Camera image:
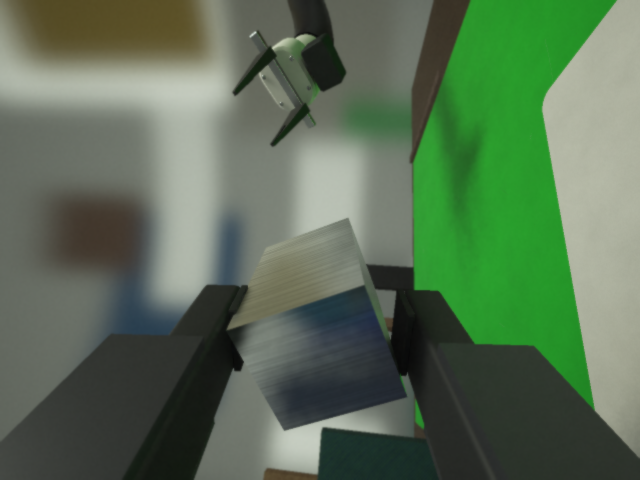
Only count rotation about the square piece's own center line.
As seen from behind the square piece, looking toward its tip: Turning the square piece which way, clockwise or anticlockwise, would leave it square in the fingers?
Clockwise

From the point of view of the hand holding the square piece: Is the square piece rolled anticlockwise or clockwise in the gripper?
Anticlockwise

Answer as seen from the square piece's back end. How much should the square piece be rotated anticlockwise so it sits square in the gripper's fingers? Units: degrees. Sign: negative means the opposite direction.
-22

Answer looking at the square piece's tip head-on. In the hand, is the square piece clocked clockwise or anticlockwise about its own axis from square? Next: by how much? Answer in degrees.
Clockwise, 22°
